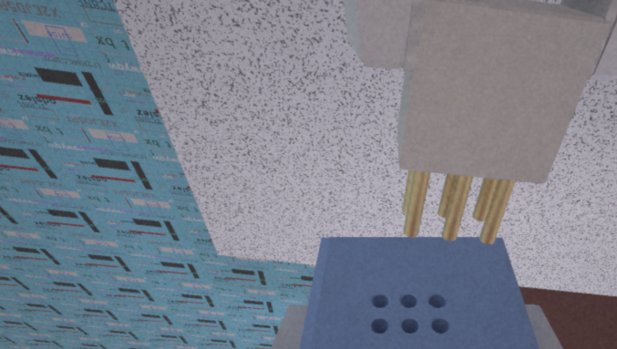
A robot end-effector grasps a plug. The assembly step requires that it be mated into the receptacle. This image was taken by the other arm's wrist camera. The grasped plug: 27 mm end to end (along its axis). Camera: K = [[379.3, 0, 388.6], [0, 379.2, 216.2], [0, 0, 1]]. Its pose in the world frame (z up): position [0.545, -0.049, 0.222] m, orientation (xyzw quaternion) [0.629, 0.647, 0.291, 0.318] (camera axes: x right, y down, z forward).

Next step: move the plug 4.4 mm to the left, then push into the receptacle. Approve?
Not yet. Tilt the plug's rear end 6° to the left and 6° nearer to the camera, pivoting on its leading end. Then make that move, and slide it straight in.
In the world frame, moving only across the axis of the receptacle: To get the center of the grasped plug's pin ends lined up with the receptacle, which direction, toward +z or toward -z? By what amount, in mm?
0.2 mm -z
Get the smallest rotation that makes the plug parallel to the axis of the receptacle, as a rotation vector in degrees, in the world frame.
[-1, 5, 6]
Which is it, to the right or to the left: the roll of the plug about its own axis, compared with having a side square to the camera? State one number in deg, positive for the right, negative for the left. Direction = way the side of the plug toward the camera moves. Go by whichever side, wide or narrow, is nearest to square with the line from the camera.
15
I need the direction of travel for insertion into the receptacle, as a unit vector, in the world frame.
[0.98, 0.01, 0.19]
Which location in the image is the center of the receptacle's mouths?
[409, 312]
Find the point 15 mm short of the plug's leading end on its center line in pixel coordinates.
[473, 119]
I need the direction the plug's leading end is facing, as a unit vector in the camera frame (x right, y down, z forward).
[-0.12, 0.81, 0.57]
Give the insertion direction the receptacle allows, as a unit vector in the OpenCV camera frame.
[0.00, 0.76, 0.65]
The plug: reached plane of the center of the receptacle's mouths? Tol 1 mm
no
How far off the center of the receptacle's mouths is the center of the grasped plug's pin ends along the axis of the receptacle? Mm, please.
20.5 mm
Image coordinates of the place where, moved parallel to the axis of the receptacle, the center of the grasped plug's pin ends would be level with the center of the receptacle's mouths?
[434, 314]
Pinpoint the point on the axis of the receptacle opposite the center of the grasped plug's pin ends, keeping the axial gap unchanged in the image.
[414, 222]
